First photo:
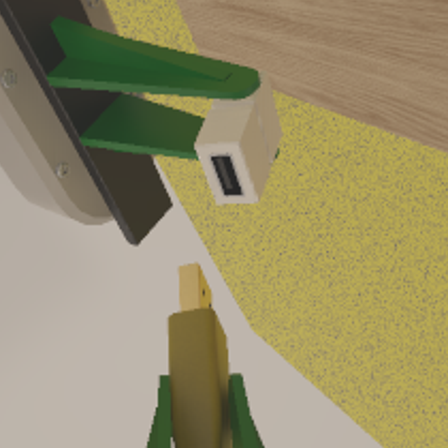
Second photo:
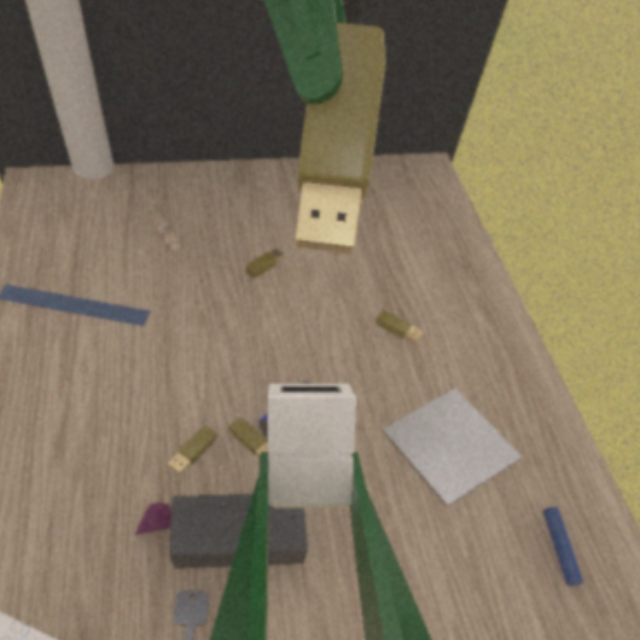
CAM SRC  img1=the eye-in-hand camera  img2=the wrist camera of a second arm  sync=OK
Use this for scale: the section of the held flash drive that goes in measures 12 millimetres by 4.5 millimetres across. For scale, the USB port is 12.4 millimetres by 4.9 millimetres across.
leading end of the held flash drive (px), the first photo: [195, 279]
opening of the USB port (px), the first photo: [227, 175]
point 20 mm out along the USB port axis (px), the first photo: [203, 238]
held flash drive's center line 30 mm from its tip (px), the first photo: [201, 404]
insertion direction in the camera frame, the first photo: [0.32, -0.82, 0.47]
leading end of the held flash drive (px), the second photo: [324, 247]
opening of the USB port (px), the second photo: [310, 389]
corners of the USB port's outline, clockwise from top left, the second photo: [282, 386], [337, 386], [339, 392], [283, 392]
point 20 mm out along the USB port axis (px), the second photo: [312, 297]
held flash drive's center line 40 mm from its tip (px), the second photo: [350, 50]
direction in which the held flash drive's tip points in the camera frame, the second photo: [-0.13, 0.99, 0.03]
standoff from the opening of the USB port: 29.9 mm
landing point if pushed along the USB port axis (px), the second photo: [320, 388]
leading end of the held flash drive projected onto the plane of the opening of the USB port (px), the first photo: [231, 182]

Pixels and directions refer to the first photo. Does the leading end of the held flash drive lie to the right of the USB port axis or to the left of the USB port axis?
right

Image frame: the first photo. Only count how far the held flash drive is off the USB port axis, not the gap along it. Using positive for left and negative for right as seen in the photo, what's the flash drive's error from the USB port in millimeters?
-1.6 mm

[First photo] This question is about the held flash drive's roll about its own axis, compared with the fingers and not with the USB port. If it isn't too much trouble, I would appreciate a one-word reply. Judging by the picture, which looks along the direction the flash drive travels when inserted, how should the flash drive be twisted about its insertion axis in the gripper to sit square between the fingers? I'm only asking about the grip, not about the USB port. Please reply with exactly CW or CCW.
CW

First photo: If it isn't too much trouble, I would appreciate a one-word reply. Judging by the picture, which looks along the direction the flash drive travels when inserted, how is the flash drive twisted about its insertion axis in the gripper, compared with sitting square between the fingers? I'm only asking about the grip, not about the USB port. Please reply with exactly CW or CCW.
CCW

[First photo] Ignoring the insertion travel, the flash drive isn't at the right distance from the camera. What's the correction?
Bring it closer to the camera.

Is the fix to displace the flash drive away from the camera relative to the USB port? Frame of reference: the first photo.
No

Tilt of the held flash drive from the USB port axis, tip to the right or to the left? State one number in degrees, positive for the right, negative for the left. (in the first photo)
-19

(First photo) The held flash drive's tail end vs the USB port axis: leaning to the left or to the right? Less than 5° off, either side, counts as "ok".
right

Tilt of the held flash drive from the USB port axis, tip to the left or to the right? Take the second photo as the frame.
left
